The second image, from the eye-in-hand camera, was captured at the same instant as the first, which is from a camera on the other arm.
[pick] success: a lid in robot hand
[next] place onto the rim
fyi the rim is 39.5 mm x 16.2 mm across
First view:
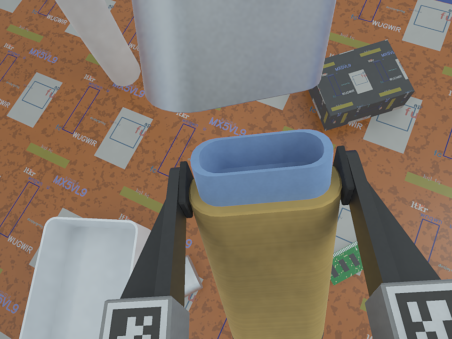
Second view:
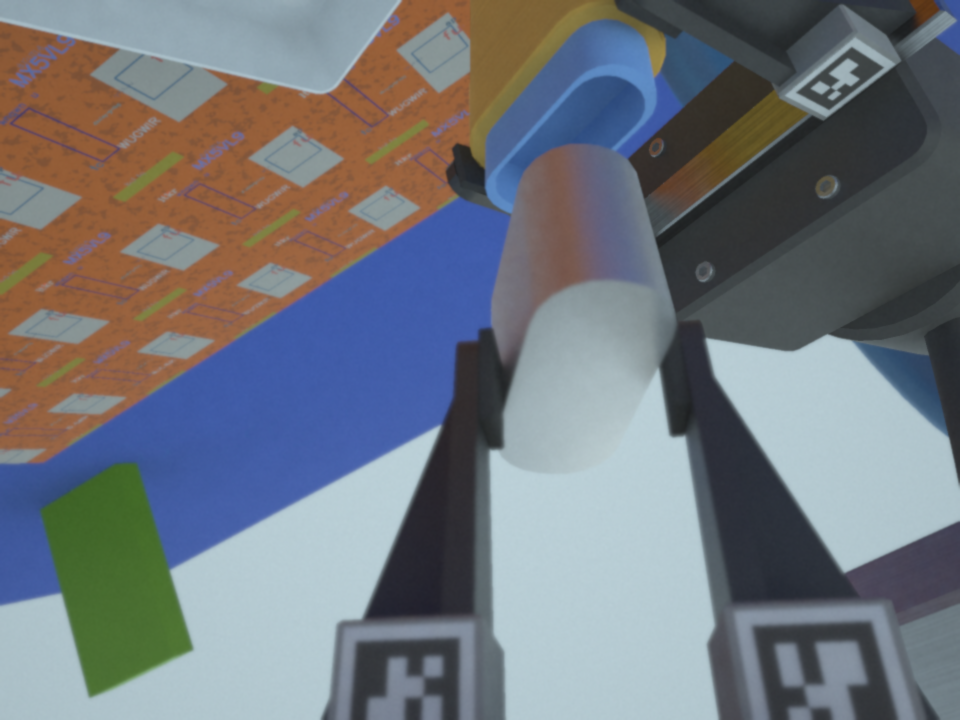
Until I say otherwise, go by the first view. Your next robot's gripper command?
Swing the lid's tail end 9° left and 5° toward the camera, pivoting on its leading end. Twist it 24° clockwise, as seen from its tail end. Shift the lid 4.1 mm right. Then slide it straight on.
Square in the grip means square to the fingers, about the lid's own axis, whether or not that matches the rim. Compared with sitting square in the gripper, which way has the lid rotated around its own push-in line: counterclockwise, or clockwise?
It has rotated clockwise, by 18 degrees.
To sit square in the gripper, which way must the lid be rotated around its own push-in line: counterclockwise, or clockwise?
It must be rotated counterclockwise, by 18 degrees.
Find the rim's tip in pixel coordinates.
[260, 151]
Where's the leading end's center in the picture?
[236, 83]
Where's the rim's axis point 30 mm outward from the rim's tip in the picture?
[250, 49]
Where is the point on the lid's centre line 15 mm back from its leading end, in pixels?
[238, 16]
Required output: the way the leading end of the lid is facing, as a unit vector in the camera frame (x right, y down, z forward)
[-0.02, 0.78, 0.62]
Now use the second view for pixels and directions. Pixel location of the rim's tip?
[565, 148]
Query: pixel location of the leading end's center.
[559, 252]
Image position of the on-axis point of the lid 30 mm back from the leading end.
[577, 382]
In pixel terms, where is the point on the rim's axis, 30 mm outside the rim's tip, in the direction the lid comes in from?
[577, 274]
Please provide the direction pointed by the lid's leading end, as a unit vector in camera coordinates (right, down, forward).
[-0.02, -0.74, 0.68]
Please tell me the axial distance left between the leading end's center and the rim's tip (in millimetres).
22.2 mm
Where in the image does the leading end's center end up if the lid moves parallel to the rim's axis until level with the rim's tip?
[552, 162]
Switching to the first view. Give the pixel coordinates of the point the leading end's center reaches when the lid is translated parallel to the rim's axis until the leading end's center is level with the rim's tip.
[245, 153]
